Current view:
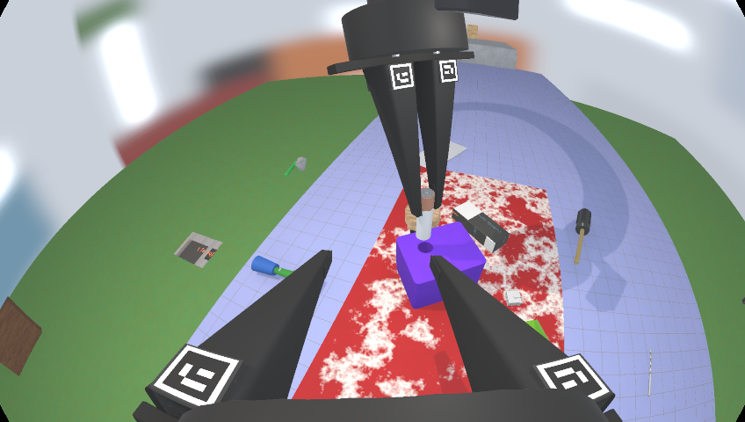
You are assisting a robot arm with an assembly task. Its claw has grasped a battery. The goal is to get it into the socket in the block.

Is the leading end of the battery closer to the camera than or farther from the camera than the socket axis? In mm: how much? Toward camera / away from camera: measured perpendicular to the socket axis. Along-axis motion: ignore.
Closer, 5.0 mm
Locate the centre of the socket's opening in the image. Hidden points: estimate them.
(425, 246)
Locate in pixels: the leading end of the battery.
(423, 235)
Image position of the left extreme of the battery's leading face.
(415, 234)
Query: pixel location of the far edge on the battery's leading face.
(423, 229)
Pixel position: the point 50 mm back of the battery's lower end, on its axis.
(426, 192)
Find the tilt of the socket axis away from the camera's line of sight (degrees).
41°
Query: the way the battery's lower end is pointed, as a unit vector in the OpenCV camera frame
[0.08, 0.76, 0.65]
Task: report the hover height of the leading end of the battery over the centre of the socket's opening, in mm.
21.9 mm
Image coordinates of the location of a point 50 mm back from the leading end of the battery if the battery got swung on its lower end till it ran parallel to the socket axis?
(426, 192)
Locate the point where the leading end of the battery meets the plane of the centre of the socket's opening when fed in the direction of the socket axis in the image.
(421, 250)
